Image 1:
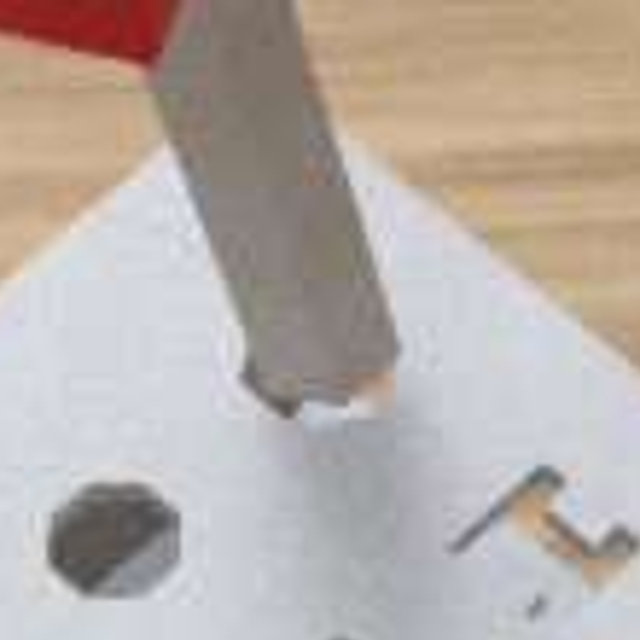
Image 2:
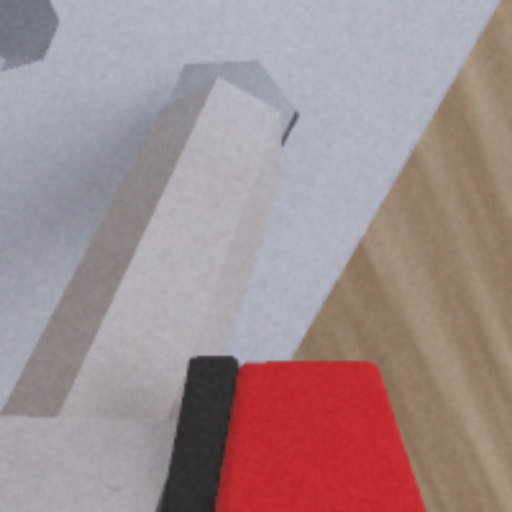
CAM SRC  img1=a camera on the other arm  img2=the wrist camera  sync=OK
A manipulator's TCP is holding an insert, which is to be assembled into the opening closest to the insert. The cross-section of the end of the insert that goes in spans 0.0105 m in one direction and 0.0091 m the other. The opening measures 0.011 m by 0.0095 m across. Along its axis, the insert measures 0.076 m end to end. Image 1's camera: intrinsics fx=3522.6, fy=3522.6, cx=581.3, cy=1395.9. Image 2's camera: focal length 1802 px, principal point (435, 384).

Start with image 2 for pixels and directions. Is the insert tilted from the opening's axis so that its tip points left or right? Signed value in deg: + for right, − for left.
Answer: +6

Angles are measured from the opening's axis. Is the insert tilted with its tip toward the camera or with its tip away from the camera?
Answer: It's tilted 7° with its tip away from the camera.

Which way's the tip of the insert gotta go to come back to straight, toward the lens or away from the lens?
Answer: Toward

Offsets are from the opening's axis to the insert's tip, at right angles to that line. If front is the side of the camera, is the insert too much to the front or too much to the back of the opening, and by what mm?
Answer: Too much to the back, 1 mm.

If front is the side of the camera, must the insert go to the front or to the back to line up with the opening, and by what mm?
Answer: To the front, 1 mm.

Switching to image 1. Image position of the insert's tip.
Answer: (325, 340)

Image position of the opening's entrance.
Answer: (320, 361)

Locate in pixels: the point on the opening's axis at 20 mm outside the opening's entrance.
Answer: (301, 157)

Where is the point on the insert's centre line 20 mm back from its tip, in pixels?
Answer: (255, 142)

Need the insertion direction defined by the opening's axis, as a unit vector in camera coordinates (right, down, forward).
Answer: [-0.02, 0.33, 0.94]

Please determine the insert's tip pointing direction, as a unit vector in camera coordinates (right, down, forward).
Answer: [0.13, 0.30, 0.95]

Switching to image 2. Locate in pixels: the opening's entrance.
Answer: (228, 117)

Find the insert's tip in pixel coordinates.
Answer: (222, 142)

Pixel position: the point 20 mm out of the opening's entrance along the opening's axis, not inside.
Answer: (205, 261)

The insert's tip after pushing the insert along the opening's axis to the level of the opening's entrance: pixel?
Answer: (225, 124)

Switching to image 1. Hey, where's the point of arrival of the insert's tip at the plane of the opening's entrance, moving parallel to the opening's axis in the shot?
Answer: (327, 366)

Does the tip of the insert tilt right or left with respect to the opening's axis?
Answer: right

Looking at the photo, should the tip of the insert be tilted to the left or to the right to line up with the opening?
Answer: To the left.
